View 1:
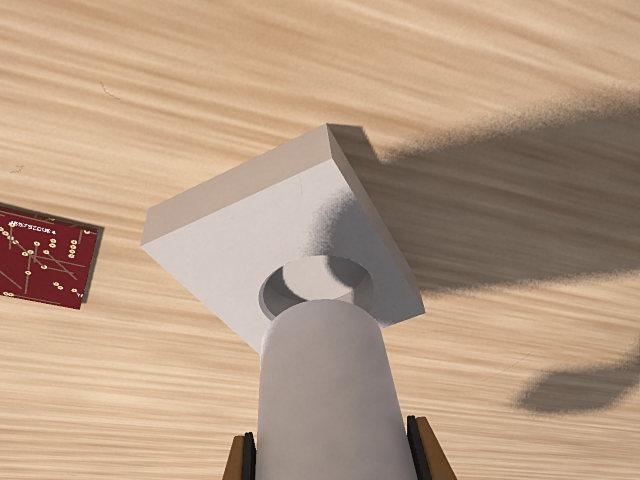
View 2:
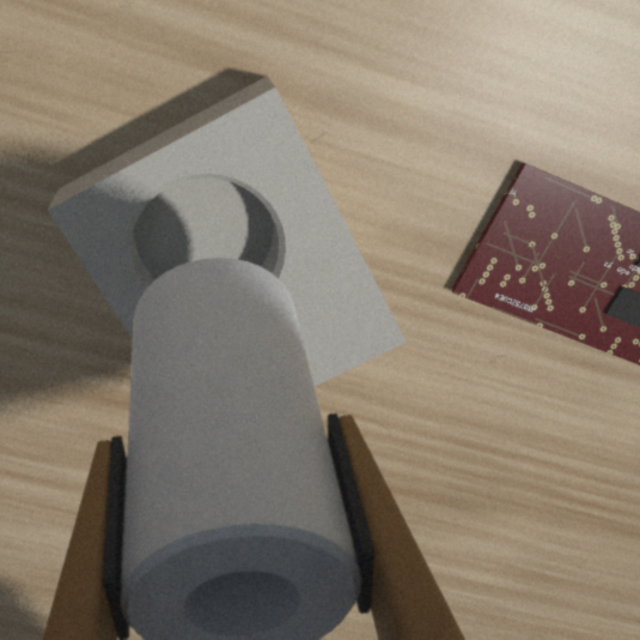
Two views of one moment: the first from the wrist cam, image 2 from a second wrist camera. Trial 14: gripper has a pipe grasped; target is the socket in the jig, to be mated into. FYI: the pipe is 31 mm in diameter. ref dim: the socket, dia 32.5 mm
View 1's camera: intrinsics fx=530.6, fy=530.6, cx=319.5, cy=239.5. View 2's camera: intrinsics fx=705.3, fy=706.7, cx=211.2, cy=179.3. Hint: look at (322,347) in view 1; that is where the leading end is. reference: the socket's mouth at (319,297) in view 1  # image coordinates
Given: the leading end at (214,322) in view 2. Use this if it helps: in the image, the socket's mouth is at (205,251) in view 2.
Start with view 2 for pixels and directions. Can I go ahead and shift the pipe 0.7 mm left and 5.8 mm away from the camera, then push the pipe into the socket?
Not yet. That move goes the wrong way. Tilt the pipe's back end 14° toward the camera, pivoting on its leading end. Move the pipe 0.7 mm left and 5.8 mm toward the camera. Then push it straight in.
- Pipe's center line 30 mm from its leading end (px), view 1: (332,448)
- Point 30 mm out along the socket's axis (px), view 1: (329,390)
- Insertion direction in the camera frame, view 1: [-0.08, -0.70, 0.71]
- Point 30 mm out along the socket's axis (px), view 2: (210,318)
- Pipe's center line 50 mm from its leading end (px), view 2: (240,587)
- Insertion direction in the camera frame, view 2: [-0.04, -0.30, 0.95]
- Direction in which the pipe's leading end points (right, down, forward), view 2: [-0.06, -0.51, 0.86]
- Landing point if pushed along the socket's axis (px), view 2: (210,275)
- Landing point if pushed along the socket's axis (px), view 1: (315,284)
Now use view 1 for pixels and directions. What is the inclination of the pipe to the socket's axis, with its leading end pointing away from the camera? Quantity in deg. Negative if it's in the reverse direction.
14
